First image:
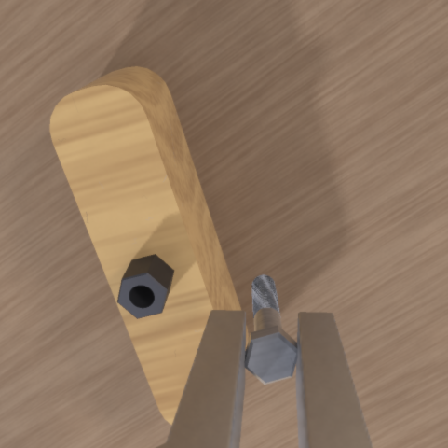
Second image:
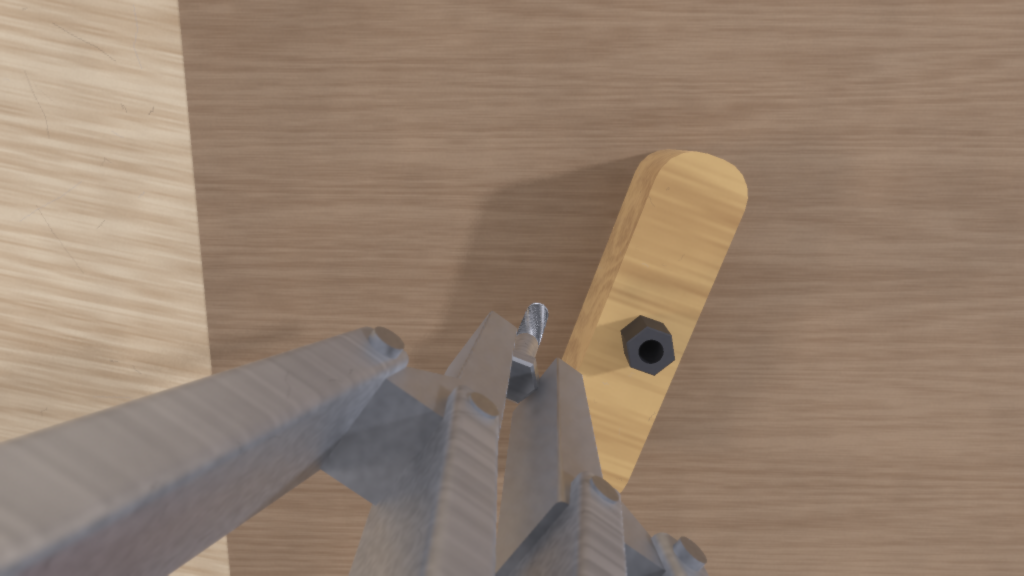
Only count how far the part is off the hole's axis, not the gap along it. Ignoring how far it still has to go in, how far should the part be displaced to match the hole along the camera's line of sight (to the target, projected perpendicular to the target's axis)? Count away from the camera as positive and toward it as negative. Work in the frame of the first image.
+15.7 mm
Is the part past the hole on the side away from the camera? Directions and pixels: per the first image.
No
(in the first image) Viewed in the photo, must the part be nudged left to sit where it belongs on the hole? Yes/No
Yes
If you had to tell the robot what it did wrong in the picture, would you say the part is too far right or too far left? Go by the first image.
I'd say it's too far right.
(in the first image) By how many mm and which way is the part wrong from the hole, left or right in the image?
29.7 mm right
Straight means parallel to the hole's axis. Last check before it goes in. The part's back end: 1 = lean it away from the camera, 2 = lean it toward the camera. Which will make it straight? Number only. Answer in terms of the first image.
1
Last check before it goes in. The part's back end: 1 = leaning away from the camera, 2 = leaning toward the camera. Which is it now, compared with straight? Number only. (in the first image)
2
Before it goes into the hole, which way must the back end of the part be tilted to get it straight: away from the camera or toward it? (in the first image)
The back end must be tilted 7.8° away from the camera.
